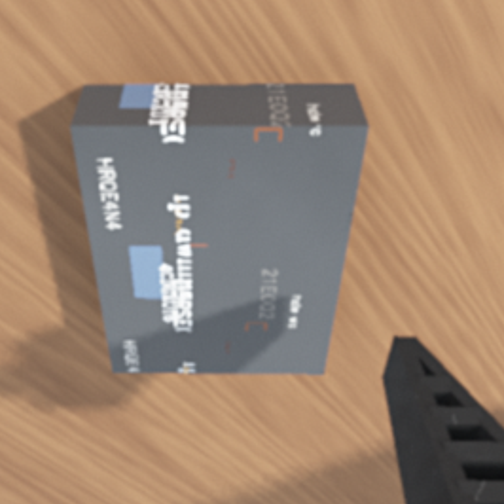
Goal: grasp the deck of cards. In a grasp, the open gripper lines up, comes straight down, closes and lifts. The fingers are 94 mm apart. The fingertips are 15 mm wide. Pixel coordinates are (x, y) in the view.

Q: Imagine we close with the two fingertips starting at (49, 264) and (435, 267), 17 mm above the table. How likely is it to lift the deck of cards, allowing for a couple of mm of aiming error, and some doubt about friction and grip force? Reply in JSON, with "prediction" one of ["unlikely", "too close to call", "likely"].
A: {"prediction": "too close to call"}
